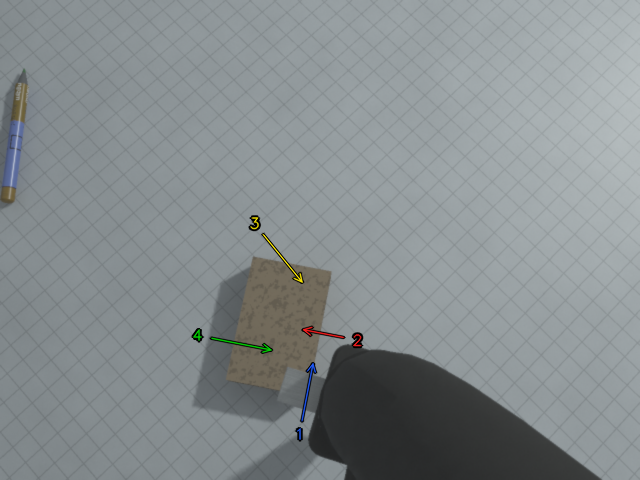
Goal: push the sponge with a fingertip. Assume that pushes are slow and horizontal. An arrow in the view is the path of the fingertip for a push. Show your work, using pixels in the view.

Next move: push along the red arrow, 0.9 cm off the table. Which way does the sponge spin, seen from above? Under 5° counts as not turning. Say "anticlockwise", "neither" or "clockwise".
Center of mass: (280, 326)
Path: (343, 337) to (303, 329)
Looking along the push, its line passes 0.1 cm right of the center of mass.
That leaves almost no lever to turn it.
Answer: neither
